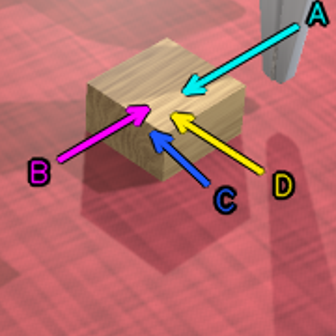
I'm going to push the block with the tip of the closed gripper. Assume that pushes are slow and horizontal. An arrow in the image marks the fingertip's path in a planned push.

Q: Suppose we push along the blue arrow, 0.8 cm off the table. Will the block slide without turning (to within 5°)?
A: No
